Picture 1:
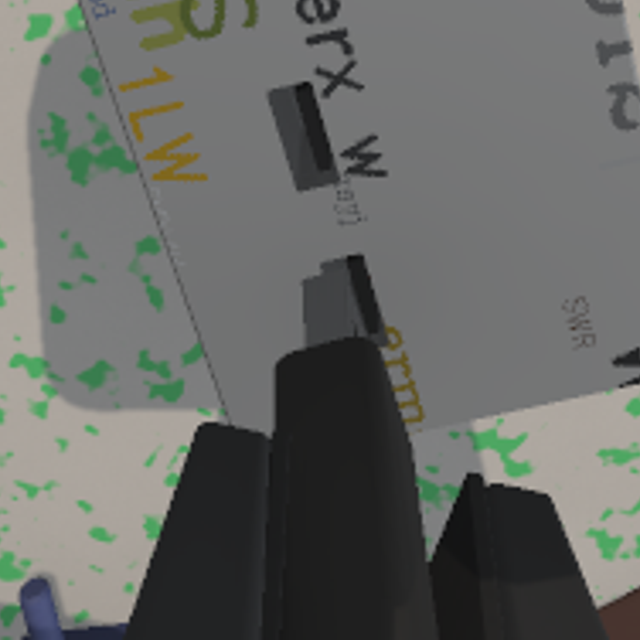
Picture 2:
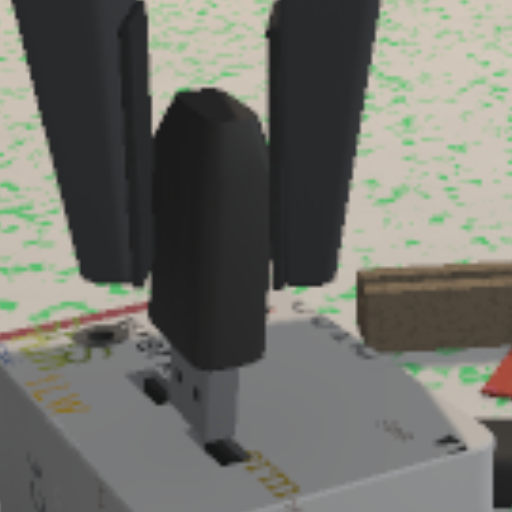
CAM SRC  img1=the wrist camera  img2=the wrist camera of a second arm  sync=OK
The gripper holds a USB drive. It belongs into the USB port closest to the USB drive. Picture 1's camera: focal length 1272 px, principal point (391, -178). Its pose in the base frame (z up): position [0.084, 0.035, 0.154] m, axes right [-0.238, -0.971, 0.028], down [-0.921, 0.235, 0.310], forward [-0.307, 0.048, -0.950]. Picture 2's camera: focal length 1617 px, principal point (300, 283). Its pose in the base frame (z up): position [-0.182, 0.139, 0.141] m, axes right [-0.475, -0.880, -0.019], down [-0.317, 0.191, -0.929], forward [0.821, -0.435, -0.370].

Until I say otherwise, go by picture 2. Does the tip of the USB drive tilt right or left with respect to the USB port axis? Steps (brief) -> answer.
Tip at (201, 419)
30 mm back along its center line: (211, 211)
If it were straight, that would be at (191, 206)
The difference has a component of 19.1 px right
At about 7.88 px/mm, that's 19.1 / 7.88 = 2.4 mm
Its rear end leans asin(2.4 / 30) = 5° that way, so its tip points left
Answer: left
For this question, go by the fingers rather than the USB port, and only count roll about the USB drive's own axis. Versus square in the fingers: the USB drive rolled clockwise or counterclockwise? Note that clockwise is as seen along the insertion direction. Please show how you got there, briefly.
Across its tip, its midline runs from (186, 422) to (216, 416)
Square in the fingers, that would run from (184, 418) to (218, 421)
So it's rolled about 31° counterclockwise
Answer: counterclockwise
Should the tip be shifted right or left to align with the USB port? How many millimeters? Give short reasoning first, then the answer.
Tip at (201, 419), USB port at (217, 444)
Gap along the axis ≈ 3.3 mm
Pushed straight in, it lands at (202, 441)
Its miss has a component of 15.3 px left
Scale that way ≈ 7.43 px/mm
Offset = 15.3 / 7.43 = 2.1 mm
Answer: right, 2.1 mm
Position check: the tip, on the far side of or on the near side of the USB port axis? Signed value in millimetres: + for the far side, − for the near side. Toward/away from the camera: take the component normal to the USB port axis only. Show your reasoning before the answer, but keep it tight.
Picture 2: tip at (201, 419), USB port at (217, 444)
Picture 1: tip at (337, 315), USB port at (355, 304)
Let g be the gap along the axis, d the offset away from picture 2's camera, and s the offset to the right in picture 2
s ≈ -2.1 mm
In picture 2 it looks 3.4 mm out along the axis: 0.89 g + 0.46 d = 3.4
In picture 1 it looks 1.1 mm out along the axis: 0.63 g - 0.77 d + 0.14 s = 1.1
Solving: g = 3.3 mm, d = 0.9 mm
Answer: 0.9
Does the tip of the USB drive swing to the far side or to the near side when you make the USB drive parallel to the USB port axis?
near side
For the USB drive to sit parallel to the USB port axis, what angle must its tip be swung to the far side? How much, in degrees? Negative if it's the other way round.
-4
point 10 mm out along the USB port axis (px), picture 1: (355, 372)
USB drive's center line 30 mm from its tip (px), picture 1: (358, 585)
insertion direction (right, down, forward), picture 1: [-0.03, -0.31, 0.95]
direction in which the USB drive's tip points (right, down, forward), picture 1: [-0.10, -0.38, 0.92]
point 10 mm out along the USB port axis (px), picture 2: (215, 376)
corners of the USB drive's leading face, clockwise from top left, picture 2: (167, 402), (197, 396), (236, 437), (205, 444)
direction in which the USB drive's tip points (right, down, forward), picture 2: [-0.07, 0.91, 0.42]
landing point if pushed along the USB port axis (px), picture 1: (337, 294)
